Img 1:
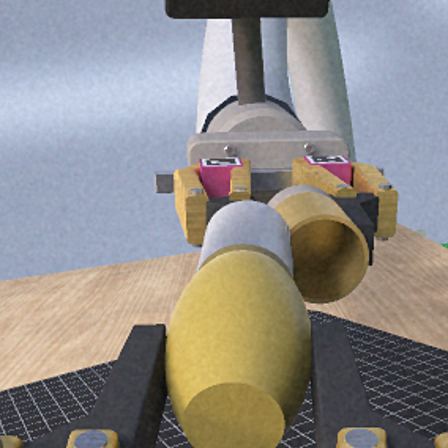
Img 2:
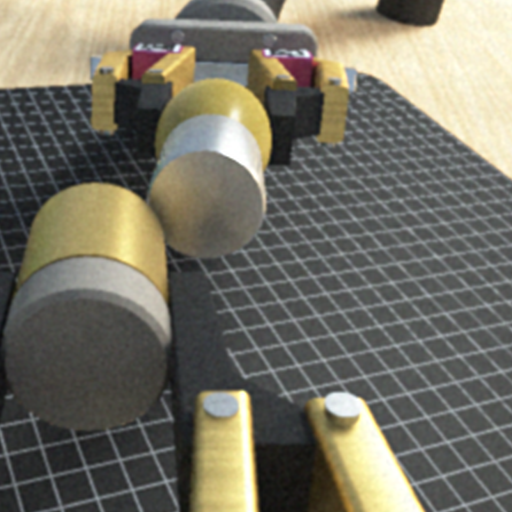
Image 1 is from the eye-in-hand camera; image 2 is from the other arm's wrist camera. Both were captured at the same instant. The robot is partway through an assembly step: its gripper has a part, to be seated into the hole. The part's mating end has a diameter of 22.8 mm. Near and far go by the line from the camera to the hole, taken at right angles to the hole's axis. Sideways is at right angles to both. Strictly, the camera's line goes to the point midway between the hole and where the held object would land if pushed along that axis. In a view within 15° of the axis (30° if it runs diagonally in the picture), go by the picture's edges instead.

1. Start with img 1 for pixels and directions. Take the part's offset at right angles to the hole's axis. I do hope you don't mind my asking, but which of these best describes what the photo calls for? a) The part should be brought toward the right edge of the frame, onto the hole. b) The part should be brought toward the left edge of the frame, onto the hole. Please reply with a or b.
a
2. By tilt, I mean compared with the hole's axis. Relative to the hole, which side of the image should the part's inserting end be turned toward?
Left
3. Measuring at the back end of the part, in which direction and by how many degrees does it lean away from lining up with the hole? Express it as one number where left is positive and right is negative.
+9.0°
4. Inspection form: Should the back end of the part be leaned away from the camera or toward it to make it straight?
The back end should be leaned 2.9° toward the camera.
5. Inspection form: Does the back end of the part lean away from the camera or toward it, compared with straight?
The back end leans 2.9° away from the camera.
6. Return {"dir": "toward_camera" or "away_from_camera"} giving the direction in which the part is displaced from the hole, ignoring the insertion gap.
{"dir": "toward_camera"}
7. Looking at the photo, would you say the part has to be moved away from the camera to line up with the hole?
Yes
